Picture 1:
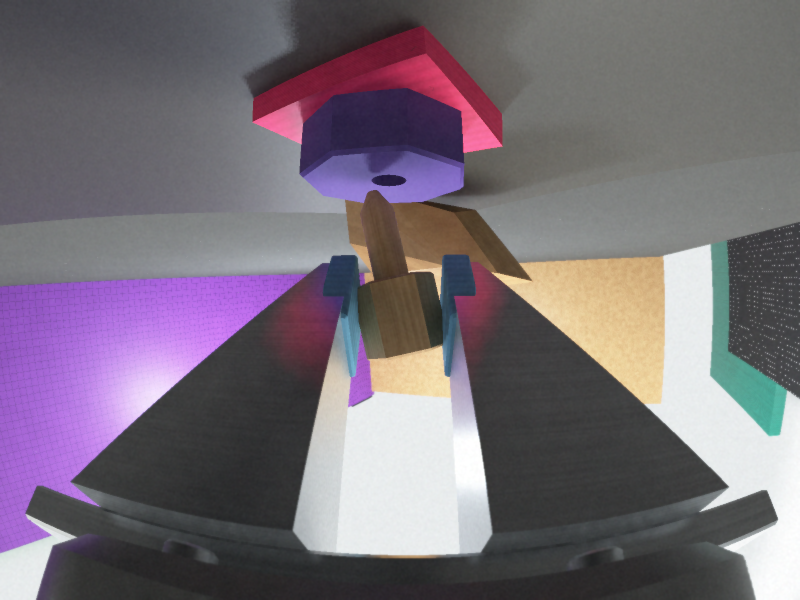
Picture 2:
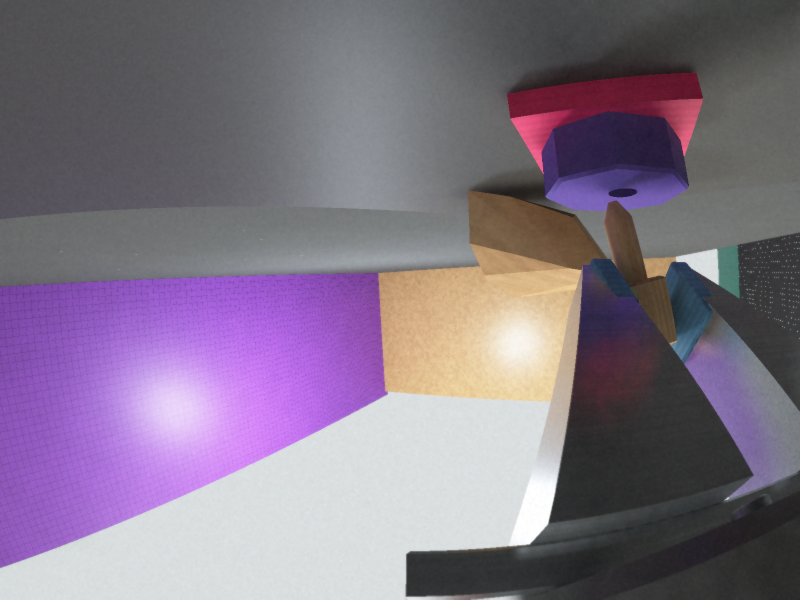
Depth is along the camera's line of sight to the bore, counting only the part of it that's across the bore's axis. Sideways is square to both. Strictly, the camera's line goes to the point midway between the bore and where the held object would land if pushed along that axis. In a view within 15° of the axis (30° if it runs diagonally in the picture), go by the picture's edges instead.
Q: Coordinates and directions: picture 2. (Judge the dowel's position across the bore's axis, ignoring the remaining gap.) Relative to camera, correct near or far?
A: Far

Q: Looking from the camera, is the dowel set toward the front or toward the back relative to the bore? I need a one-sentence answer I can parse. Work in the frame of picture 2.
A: It is set toward the front.

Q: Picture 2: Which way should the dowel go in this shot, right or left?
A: It should go right.

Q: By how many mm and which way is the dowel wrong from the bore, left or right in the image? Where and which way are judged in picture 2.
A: 2.8 mm left

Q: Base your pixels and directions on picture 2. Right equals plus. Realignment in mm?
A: 2.8 mm

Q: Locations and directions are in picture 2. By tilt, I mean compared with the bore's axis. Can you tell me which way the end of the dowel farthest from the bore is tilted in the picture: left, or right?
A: Right

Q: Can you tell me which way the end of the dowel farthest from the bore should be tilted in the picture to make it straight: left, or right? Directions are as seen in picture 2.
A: Left
